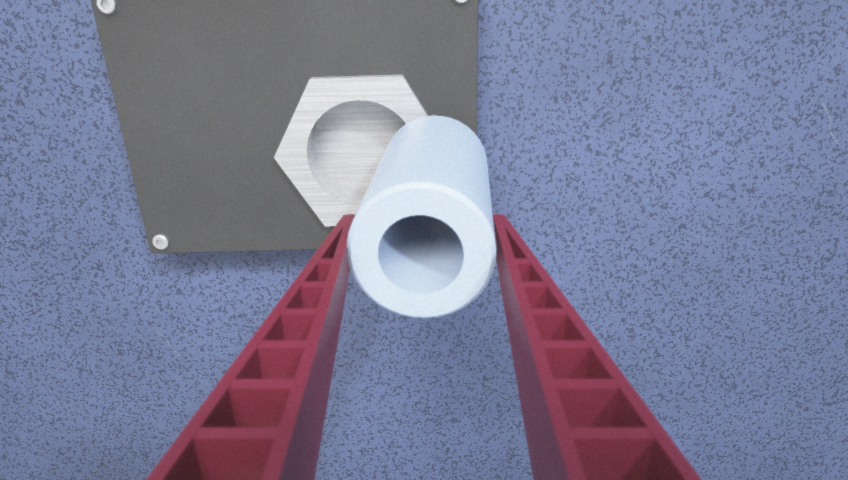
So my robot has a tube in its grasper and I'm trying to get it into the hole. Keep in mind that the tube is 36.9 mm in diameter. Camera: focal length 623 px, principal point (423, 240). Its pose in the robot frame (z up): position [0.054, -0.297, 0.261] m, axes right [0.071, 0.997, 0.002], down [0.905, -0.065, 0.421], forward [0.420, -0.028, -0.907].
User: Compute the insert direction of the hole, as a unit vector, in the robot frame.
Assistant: [0.00, 0.00, -1.00]
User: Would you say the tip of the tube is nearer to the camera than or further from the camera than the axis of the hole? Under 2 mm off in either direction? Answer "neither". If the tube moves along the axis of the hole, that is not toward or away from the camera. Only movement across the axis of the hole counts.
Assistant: neither
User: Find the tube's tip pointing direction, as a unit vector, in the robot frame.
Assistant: [0.03, 0.06, -1.00]
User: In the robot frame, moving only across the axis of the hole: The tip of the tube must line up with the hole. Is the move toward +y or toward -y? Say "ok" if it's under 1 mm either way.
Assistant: -y
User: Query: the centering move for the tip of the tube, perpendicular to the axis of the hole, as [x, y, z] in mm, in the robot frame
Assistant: [-5.6, -25.8, 0.0]
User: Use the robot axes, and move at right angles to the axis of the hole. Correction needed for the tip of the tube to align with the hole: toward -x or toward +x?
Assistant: -x
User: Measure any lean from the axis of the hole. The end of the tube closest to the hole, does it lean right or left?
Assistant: It leans right.
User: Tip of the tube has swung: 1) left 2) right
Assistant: 2
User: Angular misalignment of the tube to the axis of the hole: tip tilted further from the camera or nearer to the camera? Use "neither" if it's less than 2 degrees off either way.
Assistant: neither
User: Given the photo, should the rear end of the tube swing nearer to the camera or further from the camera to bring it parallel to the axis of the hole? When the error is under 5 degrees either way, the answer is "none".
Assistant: none
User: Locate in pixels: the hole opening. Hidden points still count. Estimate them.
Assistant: (361, 155)
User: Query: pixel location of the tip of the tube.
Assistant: (435, 167)
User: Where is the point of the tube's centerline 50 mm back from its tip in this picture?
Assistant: (426, 218)
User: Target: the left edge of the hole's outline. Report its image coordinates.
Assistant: (306, 148)
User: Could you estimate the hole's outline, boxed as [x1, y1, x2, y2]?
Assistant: [306, 100, 416, 206]
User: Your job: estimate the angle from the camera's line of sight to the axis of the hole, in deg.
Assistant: 18 degrees
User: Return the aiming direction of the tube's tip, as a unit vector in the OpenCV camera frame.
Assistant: [0.06, -0.40, 0.92]
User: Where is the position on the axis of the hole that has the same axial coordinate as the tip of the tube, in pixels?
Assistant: (361, 157)
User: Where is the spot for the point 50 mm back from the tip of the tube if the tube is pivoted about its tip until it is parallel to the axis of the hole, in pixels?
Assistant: (438, 223)
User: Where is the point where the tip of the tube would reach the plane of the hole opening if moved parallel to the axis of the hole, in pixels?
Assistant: (435, 165)
